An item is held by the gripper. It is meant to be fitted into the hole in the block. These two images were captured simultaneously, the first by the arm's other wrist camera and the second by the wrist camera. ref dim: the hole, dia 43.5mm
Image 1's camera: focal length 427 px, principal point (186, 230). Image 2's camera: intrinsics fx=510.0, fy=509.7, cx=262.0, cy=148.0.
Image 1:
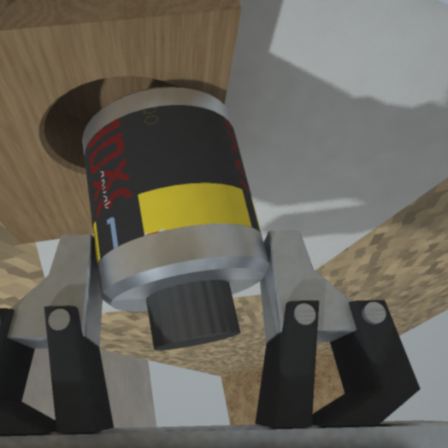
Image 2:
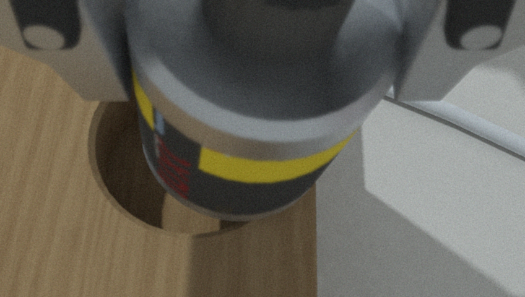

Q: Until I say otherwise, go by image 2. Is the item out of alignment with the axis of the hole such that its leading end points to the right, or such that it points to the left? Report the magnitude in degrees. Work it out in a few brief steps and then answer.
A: Leading end at (235, 134)
30 mm back along its center line: (255, 65)
If it were straight, that would be at (252, 57)
The difference has a component of 3.7 px to the right
At about 5.69 px/mm, that's 3.7 / 5.69 = 0.7 mm
Its back end leans asin(0.7 / 30) = 1° that way, so its leading end points to the left
Final answer: Left, 1 degree

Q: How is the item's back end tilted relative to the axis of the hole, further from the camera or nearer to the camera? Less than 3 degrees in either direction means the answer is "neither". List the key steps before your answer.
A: If it were straight, the item would be seen about 27° from end-on
It's seen about 25° from end-on
Its back end leans 27 - 25 = 2° nearer to the camera, so its leading end points further from the camera
Final answer: neither

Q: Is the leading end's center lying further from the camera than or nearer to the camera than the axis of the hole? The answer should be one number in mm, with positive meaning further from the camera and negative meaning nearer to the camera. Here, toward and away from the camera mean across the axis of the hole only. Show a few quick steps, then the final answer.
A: Image 2: leading end at (235, 134), hole at (193, 138)
Image 1: leading end at (157, 131), hole at (124, 135)
Let g be the gap along the axis, d the offset away from image 2's camera, and s the offset to the right in image 2
s ≈ 9.3 mm
In image 2 it looks 1.7 mm out along the axis: 0.44 g + 0.89 d - 0.08 s = 1.7
In image 1 it looks -0.1 mm out along the axis: 0.8 g - 0.59 d + 0.02 s = -0.1
Solving: g = 1.2 mm, d = 2.1 mm
Final answer: +2.1
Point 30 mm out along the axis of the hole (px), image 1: (137, 230)
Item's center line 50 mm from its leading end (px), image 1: (190, 304)
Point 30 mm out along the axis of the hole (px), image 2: (197, 62)
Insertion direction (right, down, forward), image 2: [-0.15, 0.43, 0.89]
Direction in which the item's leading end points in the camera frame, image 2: [-0.16, 0.38, 0.91]
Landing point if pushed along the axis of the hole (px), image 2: (235, 136)
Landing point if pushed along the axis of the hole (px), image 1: (156, 128)

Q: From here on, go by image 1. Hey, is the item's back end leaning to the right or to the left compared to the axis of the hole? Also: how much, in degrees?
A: Right, 1 degree
